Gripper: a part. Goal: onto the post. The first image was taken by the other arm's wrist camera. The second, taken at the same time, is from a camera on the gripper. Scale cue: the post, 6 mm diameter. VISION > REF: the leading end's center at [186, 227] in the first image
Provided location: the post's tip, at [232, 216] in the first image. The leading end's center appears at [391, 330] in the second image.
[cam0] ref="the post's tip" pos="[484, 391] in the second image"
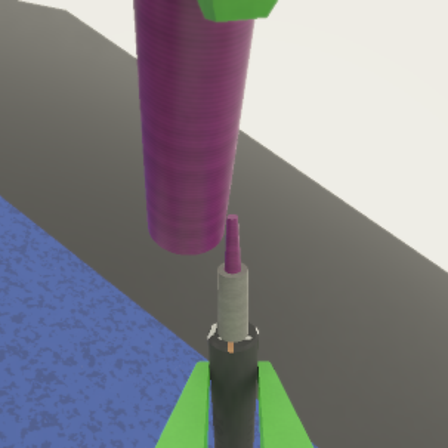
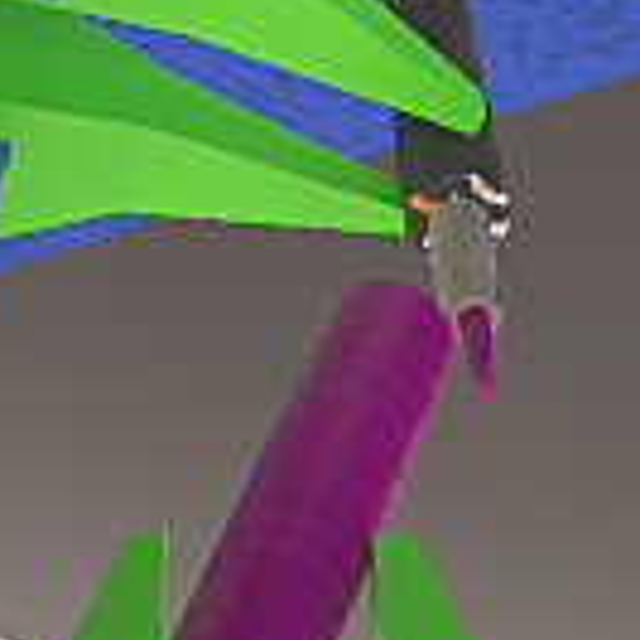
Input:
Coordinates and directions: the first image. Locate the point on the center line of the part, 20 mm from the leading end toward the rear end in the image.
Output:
[192, 67]

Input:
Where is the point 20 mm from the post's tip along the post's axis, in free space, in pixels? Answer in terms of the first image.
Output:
[231, 69]

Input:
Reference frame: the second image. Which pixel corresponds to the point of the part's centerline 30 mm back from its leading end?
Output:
[268, 614]

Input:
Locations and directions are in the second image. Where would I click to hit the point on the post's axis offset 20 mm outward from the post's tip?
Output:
[513, 567]

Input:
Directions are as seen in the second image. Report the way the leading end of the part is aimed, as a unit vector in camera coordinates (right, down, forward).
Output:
[0.32, -0.70, 0.64]

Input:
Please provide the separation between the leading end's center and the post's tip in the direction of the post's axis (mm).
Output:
4.5 mm

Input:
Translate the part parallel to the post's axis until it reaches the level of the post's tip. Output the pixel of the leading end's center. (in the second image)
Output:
[387, 294]

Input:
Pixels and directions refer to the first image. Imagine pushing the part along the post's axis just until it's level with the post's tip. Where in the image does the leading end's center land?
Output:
[189, 257]

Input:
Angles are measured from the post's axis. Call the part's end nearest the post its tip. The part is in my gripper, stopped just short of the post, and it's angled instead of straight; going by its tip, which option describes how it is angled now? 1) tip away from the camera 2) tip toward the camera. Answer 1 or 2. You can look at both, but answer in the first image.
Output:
1

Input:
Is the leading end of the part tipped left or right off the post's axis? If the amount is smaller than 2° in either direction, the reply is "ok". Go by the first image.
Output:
Left

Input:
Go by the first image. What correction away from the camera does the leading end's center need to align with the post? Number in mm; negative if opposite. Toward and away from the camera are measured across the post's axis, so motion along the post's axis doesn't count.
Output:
12.1

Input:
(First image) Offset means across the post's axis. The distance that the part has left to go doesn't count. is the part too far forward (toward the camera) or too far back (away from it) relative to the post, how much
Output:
too far forward, 12.1 mm

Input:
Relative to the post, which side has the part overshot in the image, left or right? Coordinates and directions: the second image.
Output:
Left

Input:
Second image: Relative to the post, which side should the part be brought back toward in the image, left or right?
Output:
Right
